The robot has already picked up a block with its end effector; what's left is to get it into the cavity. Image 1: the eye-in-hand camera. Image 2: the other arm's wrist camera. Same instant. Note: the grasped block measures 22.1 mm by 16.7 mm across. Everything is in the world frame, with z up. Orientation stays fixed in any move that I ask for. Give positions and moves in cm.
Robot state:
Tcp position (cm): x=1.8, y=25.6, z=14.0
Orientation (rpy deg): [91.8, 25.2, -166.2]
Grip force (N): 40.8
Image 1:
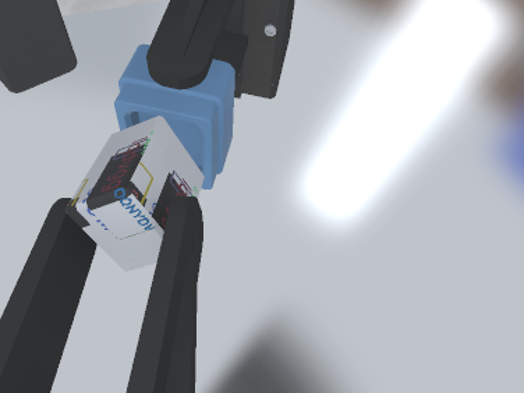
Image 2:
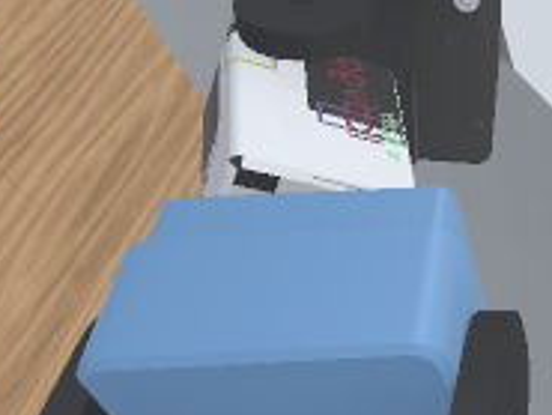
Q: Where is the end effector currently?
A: x=1.8, y=25.6, z=14.0
